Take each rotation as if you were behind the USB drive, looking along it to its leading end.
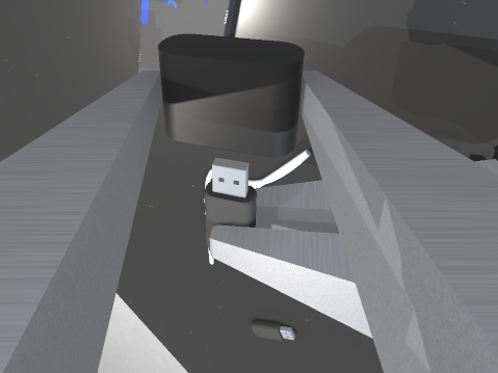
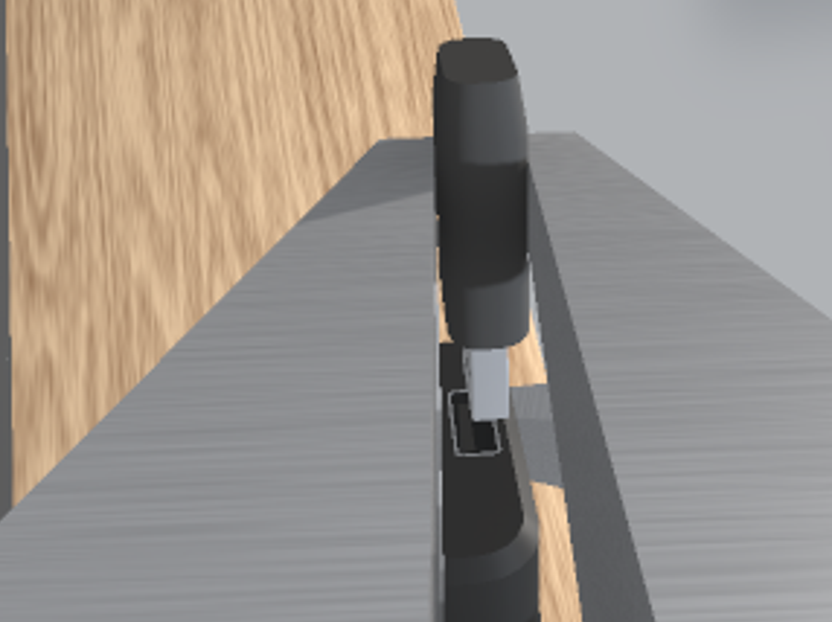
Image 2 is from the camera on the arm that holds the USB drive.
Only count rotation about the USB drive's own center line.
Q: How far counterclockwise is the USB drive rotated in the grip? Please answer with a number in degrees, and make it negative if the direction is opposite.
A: 4
